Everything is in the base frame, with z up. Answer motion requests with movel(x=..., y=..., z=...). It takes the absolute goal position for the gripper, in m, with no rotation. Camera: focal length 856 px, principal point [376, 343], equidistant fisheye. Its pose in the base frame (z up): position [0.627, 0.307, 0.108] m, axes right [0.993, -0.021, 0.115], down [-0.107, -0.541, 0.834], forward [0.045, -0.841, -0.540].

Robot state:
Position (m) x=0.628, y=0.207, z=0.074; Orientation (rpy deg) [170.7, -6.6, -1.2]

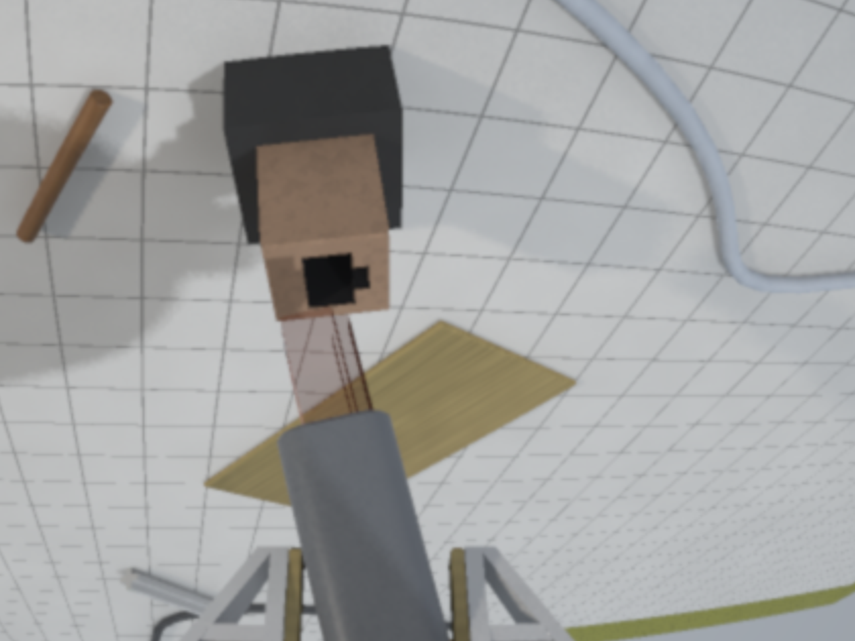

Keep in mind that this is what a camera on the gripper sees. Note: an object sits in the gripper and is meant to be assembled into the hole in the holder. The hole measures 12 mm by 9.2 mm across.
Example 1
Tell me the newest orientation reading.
[170.7, -6.6, -1.2]

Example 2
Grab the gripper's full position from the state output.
x=0.628, y=0.207, z=0.074

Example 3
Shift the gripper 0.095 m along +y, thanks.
movel(x=0.628, y=0.302, z=0.074)
